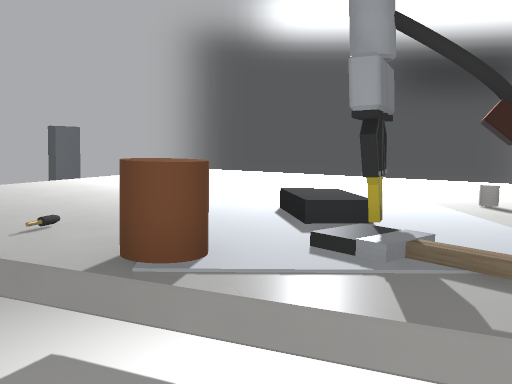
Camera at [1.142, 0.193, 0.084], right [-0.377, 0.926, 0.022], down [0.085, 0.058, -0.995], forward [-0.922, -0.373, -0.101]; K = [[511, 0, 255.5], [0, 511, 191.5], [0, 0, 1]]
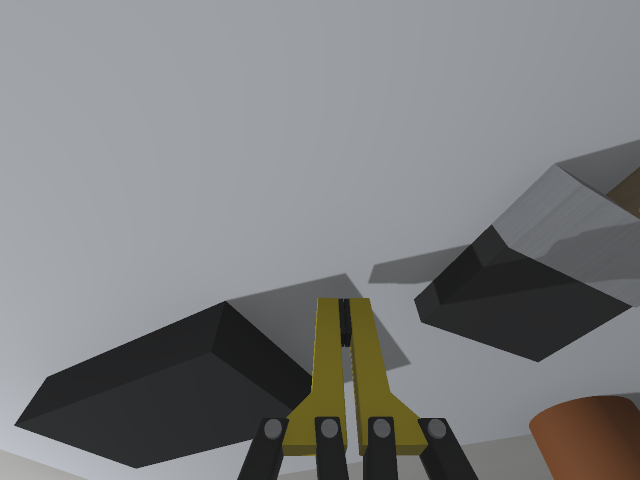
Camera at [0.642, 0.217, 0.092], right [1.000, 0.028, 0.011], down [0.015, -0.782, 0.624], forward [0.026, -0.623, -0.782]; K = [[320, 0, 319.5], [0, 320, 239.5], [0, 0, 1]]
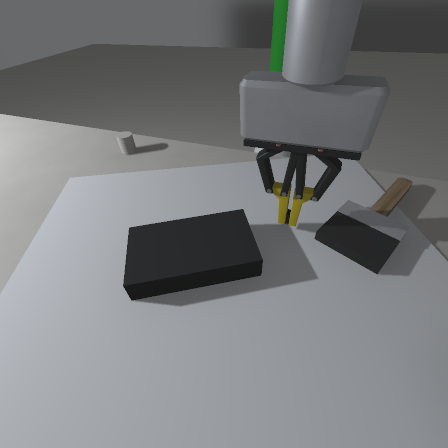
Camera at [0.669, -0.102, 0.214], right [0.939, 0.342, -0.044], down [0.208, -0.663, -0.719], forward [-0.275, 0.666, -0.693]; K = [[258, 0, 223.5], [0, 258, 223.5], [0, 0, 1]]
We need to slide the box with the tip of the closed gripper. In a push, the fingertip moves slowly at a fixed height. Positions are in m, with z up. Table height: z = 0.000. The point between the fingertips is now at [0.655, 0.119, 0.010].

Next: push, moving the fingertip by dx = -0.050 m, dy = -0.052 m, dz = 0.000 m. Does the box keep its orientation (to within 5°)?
Yes.
